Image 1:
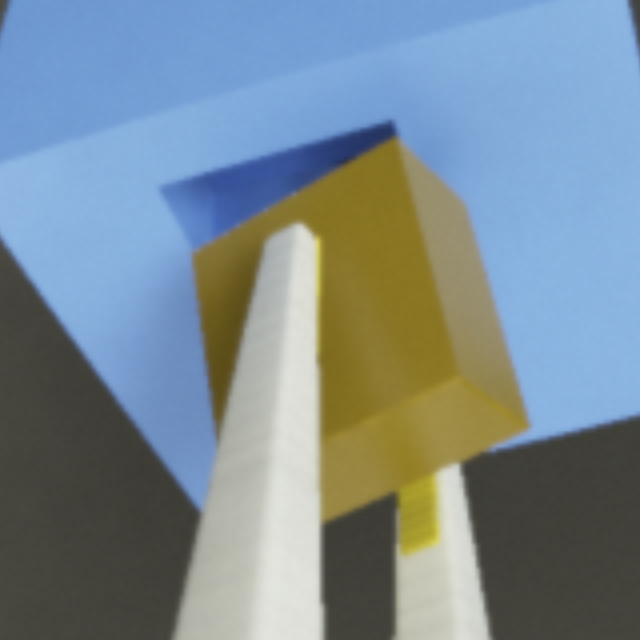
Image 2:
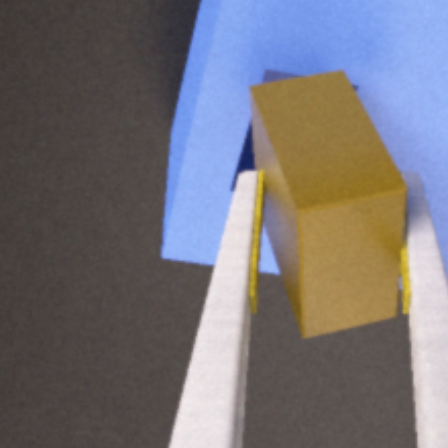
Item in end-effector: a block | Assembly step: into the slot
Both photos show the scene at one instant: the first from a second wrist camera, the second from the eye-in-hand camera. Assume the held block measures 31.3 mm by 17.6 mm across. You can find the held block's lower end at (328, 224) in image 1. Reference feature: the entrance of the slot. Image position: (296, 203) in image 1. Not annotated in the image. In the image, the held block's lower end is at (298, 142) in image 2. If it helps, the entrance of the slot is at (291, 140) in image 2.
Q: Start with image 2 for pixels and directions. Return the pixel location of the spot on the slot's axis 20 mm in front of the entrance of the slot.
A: (296, 211)
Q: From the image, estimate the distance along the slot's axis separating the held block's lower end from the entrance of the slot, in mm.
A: 5.5
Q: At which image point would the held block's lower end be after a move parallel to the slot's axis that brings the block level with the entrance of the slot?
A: (296, 124)
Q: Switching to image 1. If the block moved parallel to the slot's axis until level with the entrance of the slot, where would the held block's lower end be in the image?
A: (326, 195)
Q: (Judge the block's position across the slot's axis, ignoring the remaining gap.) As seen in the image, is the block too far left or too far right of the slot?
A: Too far right
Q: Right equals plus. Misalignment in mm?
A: 4.1 mm
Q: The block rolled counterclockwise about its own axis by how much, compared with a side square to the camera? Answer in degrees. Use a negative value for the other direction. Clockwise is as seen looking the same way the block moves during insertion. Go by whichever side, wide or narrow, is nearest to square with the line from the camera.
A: 26.5
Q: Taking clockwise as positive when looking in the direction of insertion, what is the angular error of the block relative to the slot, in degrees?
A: -16.3°
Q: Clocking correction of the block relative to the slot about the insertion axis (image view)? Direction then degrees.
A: CW 16.3 deg
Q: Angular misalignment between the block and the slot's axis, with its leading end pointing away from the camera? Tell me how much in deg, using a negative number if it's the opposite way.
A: -9.2
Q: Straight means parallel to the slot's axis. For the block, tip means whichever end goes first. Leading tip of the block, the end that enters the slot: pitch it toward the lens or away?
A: Away
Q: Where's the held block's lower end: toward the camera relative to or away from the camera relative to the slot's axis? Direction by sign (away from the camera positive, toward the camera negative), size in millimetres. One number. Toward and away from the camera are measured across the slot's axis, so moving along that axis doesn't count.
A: -1.3
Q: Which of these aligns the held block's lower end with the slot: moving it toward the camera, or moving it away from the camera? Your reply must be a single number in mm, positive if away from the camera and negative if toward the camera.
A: 1.3
